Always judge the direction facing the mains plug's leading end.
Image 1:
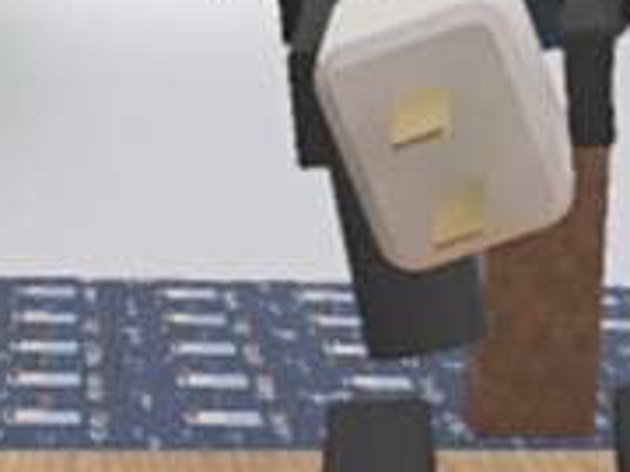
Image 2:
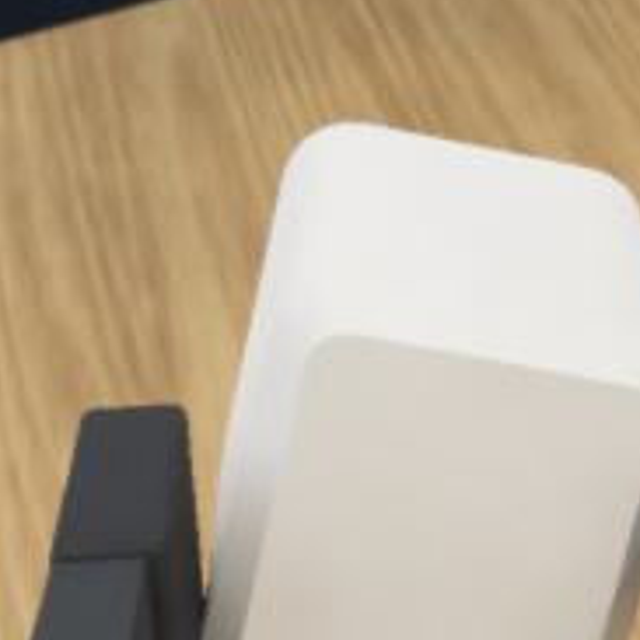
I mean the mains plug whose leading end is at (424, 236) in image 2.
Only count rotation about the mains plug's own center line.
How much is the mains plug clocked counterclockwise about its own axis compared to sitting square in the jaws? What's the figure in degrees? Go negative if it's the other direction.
16
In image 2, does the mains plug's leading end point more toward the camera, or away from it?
Away
